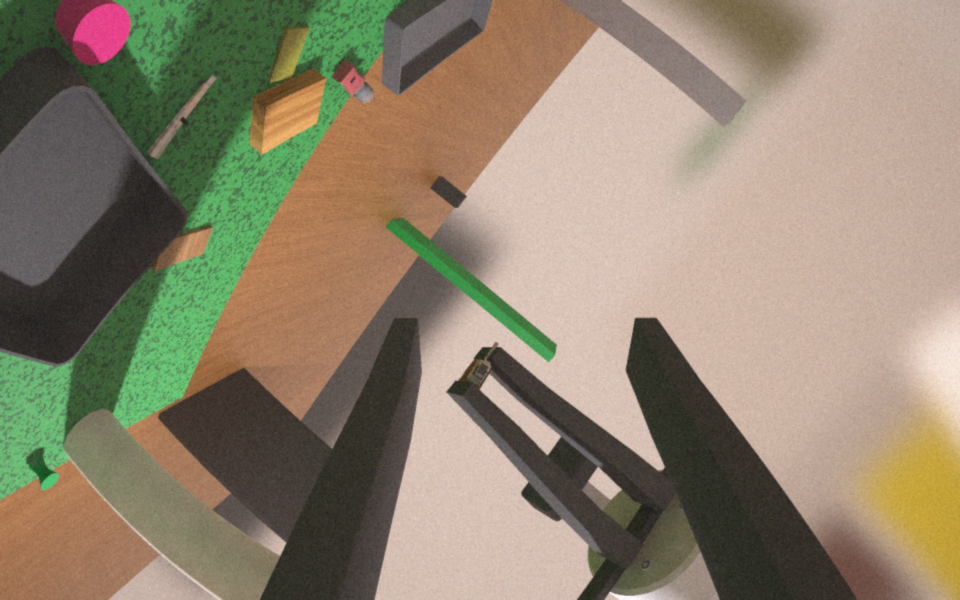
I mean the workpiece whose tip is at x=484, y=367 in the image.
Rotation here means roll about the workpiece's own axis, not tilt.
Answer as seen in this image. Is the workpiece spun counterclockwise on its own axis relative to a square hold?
yes
